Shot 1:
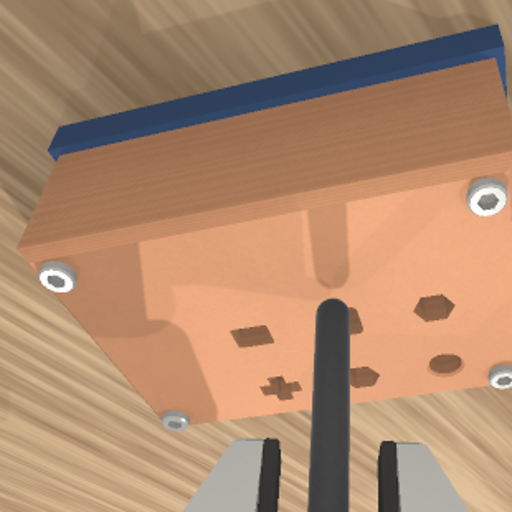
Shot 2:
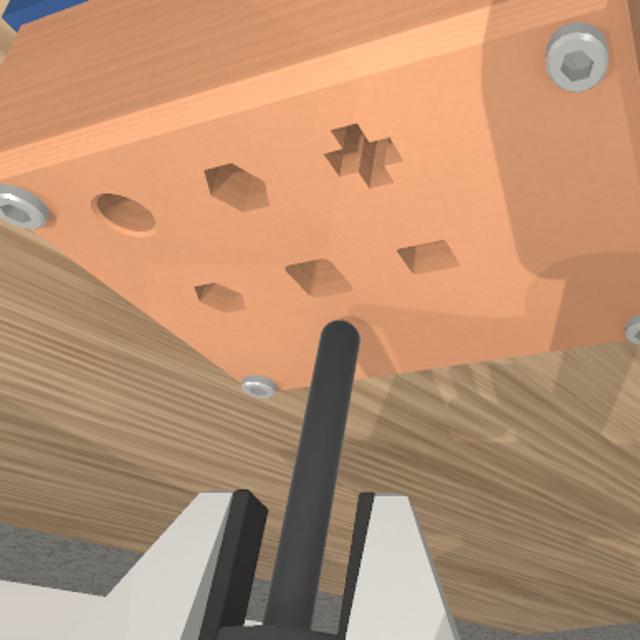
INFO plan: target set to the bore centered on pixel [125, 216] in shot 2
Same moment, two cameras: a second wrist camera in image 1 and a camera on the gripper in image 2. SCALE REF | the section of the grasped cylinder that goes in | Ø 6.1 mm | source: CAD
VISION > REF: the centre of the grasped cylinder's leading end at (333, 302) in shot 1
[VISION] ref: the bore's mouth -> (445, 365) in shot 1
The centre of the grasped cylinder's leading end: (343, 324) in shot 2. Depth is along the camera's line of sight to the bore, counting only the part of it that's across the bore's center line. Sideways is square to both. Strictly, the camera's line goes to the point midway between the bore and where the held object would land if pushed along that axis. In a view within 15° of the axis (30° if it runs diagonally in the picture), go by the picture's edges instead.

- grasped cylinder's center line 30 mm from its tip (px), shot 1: (329, 451)
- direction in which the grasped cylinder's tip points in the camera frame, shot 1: [0.01, -0.81, 0.58]
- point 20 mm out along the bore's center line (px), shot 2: (81, 343)
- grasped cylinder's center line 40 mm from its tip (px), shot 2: (298, 566)
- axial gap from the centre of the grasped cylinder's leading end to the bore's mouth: 2.3 mm
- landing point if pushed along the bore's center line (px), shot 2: (345, 312)
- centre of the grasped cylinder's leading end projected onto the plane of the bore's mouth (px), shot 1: (333, 293)

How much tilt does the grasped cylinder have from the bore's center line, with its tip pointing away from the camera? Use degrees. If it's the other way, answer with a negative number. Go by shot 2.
+2

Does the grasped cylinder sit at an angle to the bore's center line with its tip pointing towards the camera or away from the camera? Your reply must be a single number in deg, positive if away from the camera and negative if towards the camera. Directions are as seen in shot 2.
+2

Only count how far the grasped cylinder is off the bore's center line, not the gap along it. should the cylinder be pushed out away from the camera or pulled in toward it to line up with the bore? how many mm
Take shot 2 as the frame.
pulled in toward the camera, 5.6 mm

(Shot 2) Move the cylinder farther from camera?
No

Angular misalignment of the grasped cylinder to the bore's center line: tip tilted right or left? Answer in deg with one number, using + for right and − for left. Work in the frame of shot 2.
+1

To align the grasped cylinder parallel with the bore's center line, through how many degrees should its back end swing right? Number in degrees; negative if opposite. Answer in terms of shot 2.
+1

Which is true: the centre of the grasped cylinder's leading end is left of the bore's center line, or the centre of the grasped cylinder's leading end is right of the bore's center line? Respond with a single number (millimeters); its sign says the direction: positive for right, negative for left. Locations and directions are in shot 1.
-20.9
